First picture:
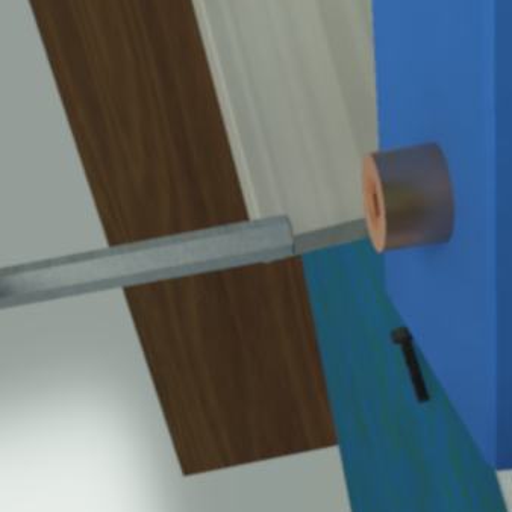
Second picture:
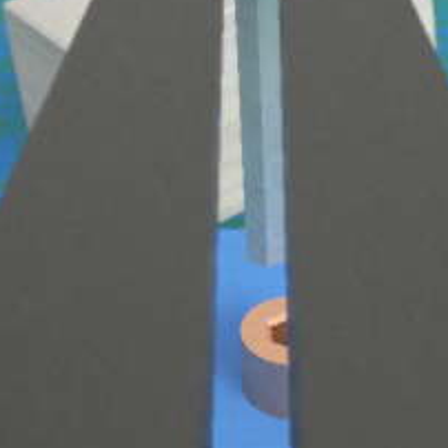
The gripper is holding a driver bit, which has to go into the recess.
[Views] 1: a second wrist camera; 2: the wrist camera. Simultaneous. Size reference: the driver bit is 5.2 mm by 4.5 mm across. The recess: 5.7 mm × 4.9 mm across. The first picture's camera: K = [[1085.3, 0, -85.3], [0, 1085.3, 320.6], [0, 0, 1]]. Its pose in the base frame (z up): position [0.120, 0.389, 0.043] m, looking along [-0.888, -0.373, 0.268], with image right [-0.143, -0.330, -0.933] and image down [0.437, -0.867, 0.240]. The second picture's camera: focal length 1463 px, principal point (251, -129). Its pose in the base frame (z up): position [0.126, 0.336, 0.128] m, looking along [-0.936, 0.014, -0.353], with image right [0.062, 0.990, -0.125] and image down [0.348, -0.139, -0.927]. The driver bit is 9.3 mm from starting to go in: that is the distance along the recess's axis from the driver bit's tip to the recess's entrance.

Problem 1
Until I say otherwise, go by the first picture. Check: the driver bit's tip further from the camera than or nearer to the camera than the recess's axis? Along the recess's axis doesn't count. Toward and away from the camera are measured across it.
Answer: Further
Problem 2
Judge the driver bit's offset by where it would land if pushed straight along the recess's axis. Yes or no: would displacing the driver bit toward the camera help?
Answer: Yes
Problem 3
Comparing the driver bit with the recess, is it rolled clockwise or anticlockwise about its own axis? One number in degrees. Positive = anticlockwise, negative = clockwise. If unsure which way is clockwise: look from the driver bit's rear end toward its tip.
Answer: -4
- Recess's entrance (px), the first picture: (373, 202)
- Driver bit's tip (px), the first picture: (291, 234)
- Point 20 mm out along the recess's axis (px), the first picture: (197, 229)
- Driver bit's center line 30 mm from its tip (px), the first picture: (45, 280)
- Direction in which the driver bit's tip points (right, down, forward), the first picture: [0.96, -0.18, -0.21]
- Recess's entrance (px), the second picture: (293, 329)
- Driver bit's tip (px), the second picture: (267, 254)
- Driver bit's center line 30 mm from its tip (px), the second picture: (257, 7)
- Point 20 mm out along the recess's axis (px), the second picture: (294, 172)
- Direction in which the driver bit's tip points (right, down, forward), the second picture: [0.04, 0.93, 0.37]
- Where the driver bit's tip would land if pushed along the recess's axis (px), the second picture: (267, 326)
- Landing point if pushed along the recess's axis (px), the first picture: (372, 222)
